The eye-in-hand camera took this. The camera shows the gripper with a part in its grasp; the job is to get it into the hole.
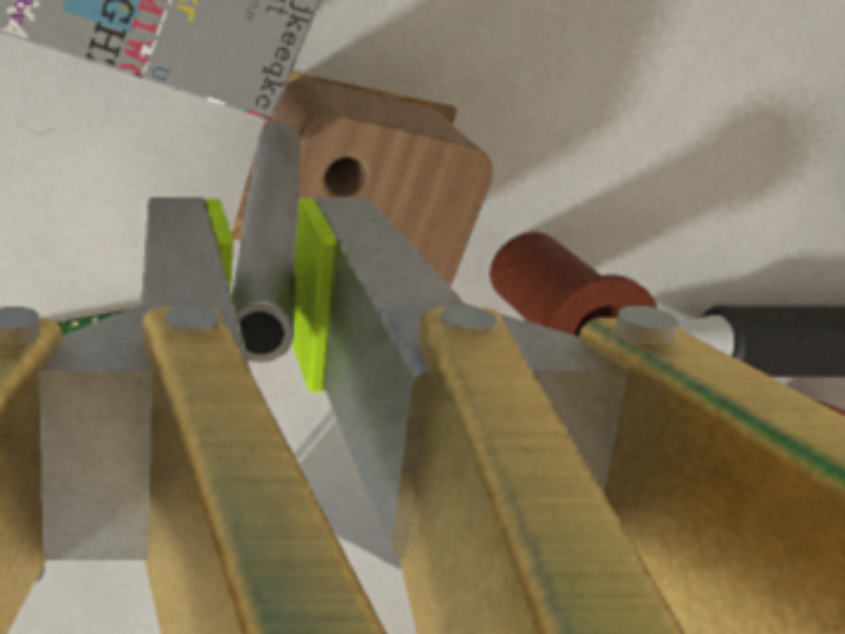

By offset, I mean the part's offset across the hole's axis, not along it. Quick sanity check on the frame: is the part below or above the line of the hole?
Above
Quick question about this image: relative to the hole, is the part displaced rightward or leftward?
It's displaced leftward.
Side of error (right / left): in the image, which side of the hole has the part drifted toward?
Left
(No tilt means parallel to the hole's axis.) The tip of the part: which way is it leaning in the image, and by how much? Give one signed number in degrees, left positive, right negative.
-10°
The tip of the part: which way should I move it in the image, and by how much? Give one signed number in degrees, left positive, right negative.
10°
